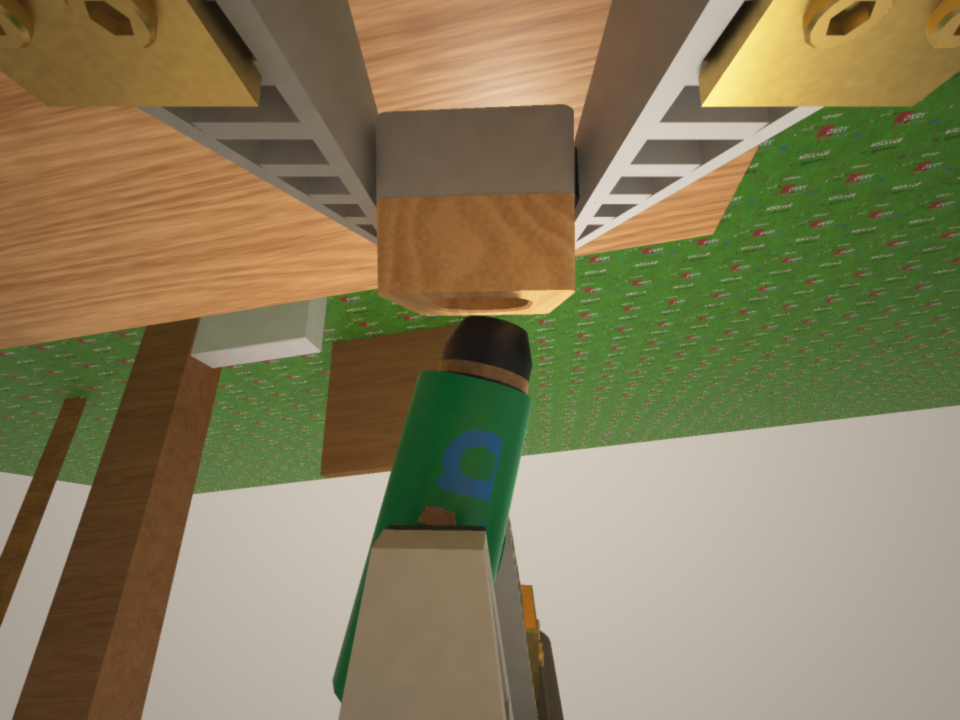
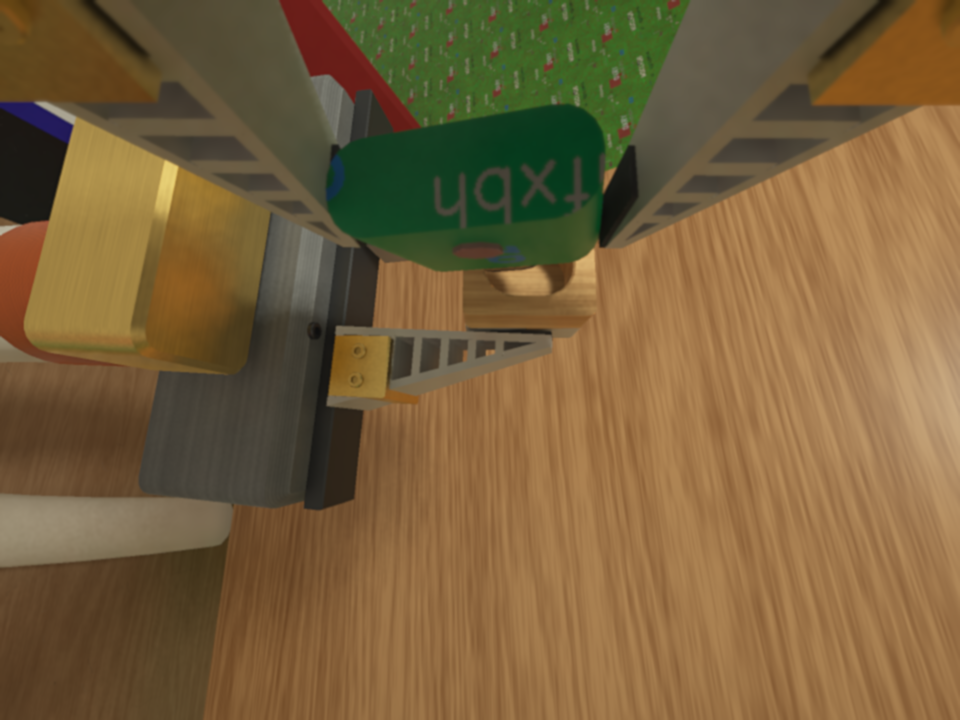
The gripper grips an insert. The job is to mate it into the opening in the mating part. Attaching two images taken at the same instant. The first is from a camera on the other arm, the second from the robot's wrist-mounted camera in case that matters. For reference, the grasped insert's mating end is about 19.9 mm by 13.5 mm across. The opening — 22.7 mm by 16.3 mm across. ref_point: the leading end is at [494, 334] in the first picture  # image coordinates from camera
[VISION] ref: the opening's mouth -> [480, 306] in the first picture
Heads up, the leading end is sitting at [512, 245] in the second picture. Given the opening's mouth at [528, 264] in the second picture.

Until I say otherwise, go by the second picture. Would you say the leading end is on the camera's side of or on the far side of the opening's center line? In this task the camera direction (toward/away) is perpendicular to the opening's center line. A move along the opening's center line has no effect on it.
Far side
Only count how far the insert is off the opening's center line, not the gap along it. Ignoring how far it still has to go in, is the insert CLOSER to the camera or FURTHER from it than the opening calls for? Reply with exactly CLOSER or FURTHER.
FURTHER
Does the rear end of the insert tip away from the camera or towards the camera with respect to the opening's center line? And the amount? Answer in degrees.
17° towards
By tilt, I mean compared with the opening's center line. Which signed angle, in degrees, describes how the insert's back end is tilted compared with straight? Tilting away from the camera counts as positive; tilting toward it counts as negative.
-17°
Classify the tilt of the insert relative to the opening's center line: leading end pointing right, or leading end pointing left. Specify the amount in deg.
12° right
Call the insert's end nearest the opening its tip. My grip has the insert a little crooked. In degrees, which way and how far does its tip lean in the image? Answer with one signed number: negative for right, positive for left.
-12°
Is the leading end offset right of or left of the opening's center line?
Left
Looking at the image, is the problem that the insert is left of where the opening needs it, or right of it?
It's left of it.
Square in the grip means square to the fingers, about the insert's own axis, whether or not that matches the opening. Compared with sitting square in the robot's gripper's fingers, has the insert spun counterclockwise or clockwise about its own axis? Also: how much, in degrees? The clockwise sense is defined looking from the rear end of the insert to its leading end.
2° counterclockwise
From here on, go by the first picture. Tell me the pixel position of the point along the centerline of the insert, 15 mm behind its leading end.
[472, 425]
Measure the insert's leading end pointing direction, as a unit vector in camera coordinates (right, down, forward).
[0.23, -0.94, 0.23]
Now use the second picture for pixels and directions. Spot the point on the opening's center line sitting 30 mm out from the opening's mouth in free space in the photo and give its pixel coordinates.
[548, 194]
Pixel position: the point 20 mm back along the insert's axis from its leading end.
[493, 223]
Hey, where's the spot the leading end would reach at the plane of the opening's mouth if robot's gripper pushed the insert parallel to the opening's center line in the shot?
[511, 254]
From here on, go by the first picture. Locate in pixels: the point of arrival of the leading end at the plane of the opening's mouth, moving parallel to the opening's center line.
[494, 302]
